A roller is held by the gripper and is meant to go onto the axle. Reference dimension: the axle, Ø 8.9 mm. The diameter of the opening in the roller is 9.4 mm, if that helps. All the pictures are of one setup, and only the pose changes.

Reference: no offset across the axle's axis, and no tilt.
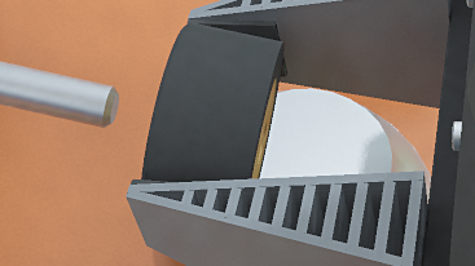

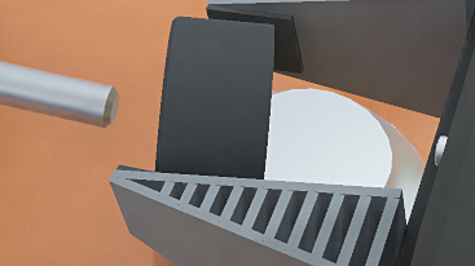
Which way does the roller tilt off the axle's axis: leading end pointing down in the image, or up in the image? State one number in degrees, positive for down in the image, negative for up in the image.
7.2

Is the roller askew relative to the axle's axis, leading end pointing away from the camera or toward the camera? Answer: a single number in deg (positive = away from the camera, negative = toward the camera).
-5.6

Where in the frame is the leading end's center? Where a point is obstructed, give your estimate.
[164, 117]

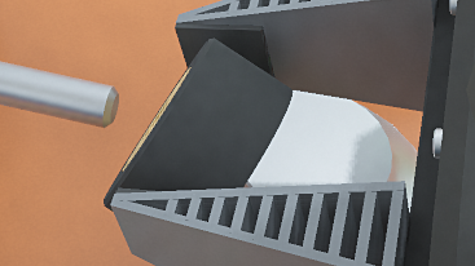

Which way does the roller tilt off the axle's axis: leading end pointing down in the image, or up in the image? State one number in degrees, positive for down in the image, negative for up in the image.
-20.6

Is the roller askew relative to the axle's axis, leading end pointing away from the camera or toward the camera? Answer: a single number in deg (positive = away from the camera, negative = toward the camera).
-10.6

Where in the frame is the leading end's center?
[156, 119]

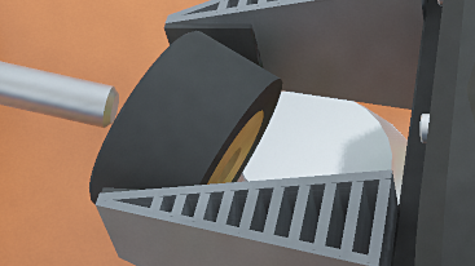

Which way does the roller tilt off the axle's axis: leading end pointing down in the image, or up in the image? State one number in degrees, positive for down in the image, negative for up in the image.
-18.6

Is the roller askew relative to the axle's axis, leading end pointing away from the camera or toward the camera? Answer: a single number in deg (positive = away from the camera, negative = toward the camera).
5.4

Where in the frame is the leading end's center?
[146, 115]

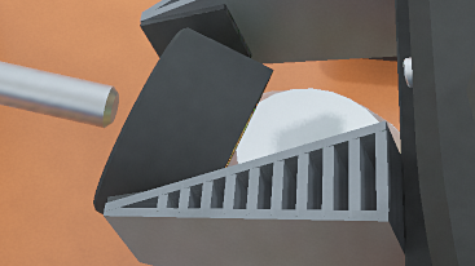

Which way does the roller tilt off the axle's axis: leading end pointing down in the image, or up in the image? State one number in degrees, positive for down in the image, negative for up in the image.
-14.0

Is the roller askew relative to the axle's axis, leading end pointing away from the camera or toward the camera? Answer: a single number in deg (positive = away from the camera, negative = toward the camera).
-3.4

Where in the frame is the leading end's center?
[139, 116]

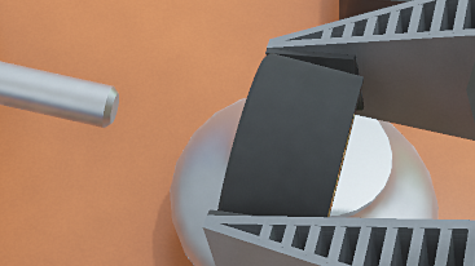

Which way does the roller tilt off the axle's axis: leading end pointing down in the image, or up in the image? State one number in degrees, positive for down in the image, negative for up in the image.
-2.8

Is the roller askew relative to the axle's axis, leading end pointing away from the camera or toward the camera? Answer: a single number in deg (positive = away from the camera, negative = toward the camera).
1.9

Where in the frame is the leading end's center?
[242, 149]

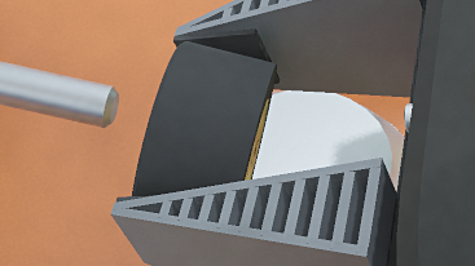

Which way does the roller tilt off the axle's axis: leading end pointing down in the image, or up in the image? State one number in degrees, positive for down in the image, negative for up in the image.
-2.1

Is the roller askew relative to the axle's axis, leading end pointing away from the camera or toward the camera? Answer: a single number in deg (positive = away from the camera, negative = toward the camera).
-0.8

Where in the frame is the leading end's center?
[158, 136]

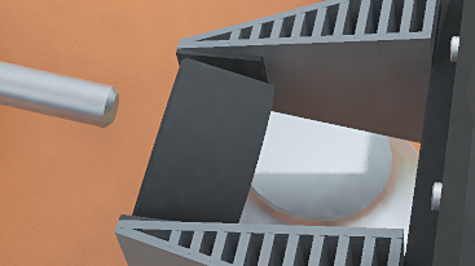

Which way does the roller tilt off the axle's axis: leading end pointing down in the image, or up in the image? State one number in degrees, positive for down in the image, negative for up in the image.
-4.8

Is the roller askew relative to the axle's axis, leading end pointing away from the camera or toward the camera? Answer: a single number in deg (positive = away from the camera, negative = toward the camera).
-7.6

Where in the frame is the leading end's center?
[153, 149]
